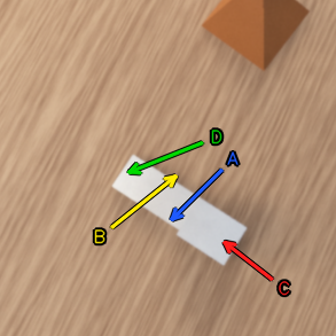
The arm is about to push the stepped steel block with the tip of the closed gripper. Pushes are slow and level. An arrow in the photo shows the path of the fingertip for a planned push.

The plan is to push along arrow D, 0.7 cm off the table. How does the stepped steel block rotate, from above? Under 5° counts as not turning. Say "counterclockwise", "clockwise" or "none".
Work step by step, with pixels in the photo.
The push goes from [201, 143] to [129, 171].
In the photo, it goes mostly left.
The center of mass is at [195, 217].
The push's line passes above the center of mass.
Pushing left, above the center of mass, turns it counterclockwise.
Answer: counterclockwise
